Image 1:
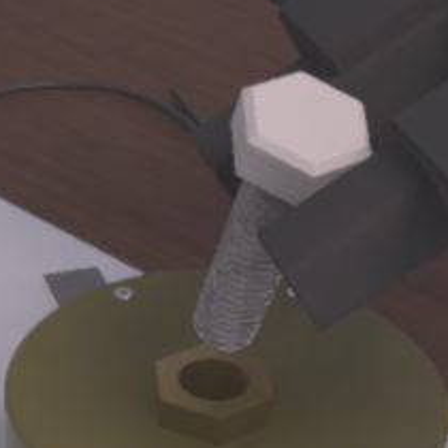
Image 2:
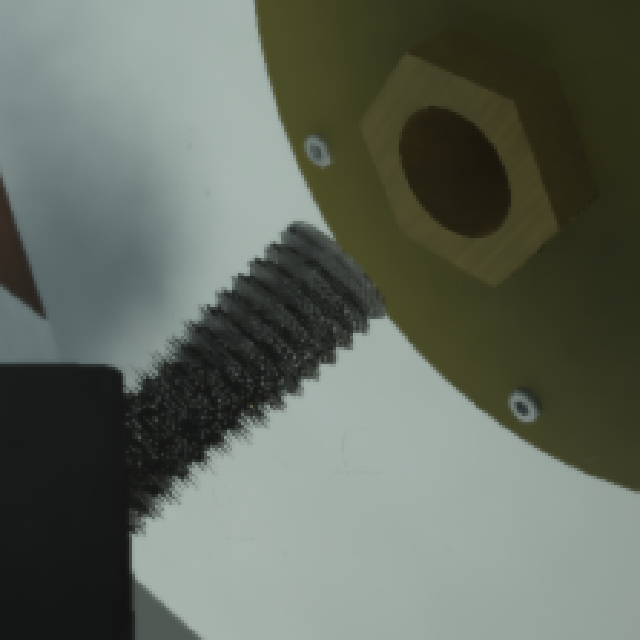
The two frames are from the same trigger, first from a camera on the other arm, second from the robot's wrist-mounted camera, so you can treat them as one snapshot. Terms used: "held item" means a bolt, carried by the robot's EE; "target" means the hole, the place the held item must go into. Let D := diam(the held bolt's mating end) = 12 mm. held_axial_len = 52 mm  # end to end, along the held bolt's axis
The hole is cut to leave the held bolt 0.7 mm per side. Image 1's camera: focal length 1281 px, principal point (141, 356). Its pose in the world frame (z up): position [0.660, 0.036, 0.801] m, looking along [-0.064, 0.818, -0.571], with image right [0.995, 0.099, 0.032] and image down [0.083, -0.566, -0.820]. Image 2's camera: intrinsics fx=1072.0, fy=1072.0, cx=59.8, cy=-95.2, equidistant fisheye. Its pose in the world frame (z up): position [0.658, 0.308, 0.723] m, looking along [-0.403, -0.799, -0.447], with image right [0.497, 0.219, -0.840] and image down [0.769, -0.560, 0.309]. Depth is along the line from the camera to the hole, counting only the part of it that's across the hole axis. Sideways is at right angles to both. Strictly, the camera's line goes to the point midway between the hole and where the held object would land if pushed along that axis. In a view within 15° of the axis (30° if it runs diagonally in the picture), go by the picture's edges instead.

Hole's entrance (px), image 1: (213, 379)
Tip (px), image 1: (224, 325)
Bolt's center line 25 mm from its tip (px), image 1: (260, 235)
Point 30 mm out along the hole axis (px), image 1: (224, 239)
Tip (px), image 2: (340, 266)
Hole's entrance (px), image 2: (452, 173)
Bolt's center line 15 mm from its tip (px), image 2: (211, 387)
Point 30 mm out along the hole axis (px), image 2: (193, 343)
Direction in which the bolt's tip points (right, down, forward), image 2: [0.76, -0.61, 0.24]
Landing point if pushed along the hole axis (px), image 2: (446, 193)
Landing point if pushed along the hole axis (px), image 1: (219, 387)
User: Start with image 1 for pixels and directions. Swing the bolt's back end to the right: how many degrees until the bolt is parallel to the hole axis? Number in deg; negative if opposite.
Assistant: -10.8
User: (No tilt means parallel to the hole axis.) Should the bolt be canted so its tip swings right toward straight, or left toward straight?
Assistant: Right
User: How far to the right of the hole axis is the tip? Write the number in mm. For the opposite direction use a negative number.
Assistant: 1.1
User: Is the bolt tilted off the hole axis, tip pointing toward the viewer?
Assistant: No
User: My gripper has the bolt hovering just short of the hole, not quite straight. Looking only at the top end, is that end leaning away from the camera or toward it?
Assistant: Toward the camera.
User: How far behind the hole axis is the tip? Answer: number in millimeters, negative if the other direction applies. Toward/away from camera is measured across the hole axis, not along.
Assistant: -2.4
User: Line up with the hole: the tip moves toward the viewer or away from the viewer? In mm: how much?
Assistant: 2.4 mm away
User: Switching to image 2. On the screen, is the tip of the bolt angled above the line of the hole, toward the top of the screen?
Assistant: Yes
